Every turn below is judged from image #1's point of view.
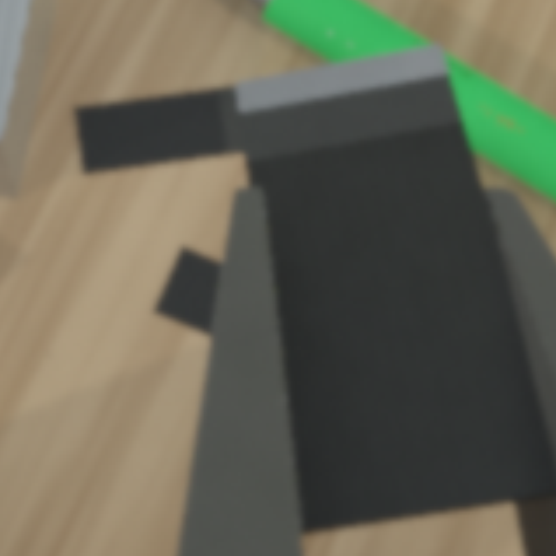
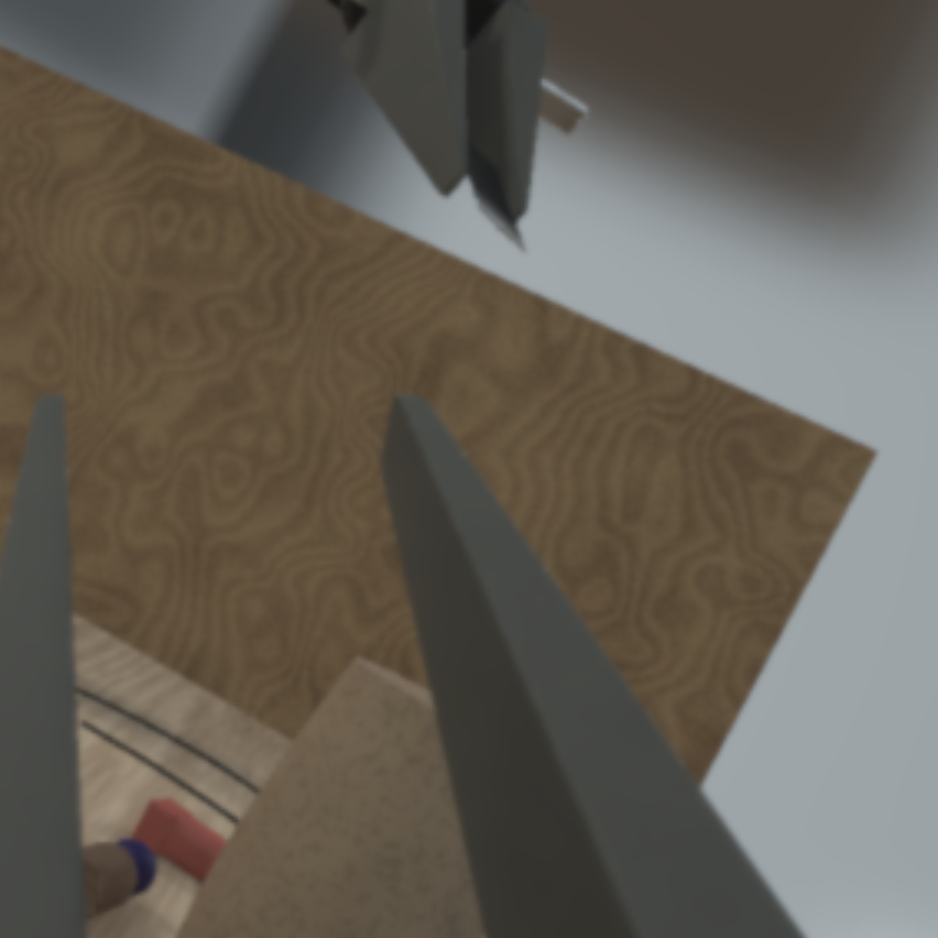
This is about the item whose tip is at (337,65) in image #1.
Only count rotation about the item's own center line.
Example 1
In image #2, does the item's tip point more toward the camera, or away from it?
Toward
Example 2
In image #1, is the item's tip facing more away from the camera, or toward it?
Away
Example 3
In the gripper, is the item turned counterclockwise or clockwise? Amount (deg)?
12° counterclockwise
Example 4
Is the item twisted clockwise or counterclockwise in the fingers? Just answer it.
Counterclockwise
